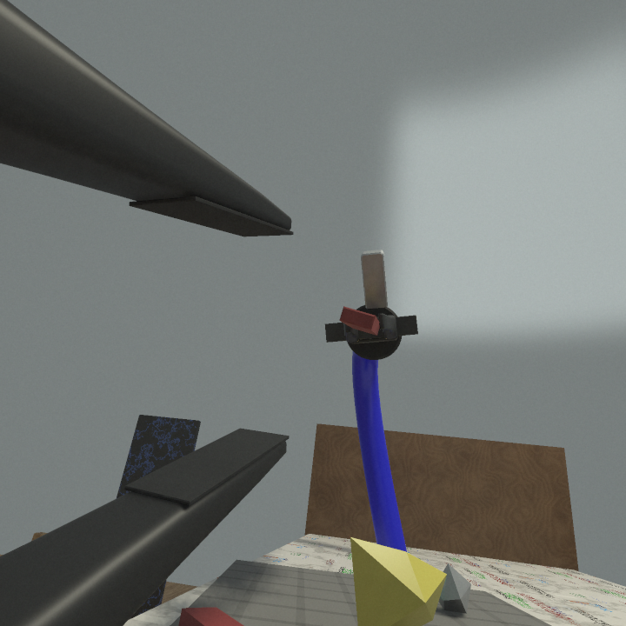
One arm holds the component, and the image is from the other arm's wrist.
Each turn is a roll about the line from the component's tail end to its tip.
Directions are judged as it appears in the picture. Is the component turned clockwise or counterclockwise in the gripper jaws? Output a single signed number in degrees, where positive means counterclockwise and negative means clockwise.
-22
